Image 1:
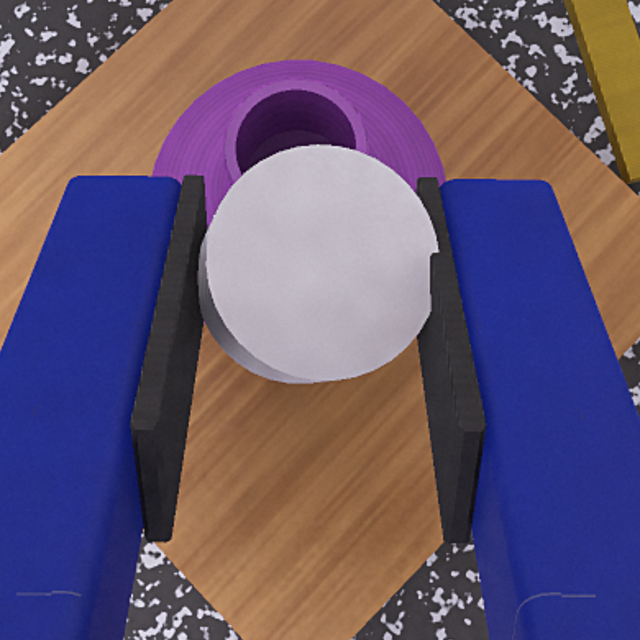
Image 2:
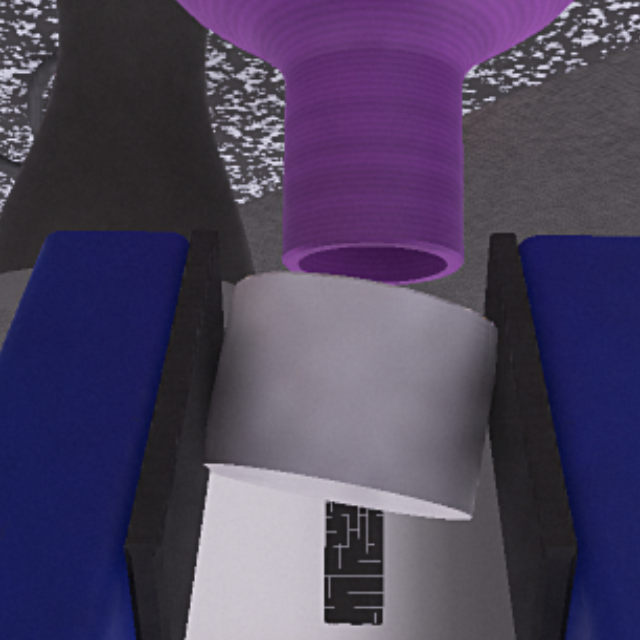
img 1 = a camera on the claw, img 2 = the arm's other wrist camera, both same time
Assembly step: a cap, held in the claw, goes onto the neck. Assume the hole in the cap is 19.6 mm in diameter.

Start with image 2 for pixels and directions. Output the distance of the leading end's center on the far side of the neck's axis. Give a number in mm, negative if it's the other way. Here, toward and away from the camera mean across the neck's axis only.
-17
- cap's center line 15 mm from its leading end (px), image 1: (324, 261)
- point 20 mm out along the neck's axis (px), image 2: (371, 466)
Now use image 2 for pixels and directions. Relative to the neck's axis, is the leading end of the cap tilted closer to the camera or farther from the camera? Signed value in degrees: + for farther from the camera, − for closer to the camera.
1
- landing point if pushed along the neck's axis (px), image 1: (299, 288)
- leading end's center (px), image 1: (298, 279)
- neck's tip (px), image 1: (296, 147)
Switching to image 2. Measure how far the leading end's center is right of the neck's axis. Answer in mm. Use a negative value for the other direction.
0
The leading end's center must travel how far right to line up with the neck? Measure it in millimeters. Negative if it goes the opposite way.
0
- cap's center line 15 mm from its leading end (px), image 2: (335, 486)
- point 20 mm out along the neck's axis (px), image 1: (293, 97)
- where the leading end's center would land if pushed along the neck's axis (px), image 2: (369, 216)
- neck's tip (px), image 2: (372, 265)
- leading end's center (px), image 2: (368, 311)
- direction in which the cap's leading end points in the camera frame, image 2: [0.18, -0.96, 0.22]
